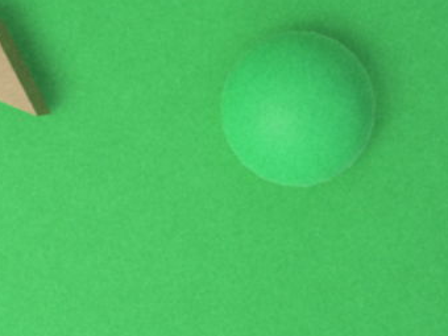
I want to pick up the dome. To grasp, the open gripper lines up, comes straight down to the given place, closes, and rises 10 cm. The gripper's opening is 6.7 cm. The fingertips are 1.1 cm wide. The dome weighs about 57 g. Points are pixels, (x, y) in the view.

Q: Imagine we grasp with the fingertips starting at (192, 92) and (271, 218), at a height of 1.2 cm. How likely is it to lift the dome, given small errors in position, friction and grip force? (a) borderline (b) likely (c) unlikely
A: c
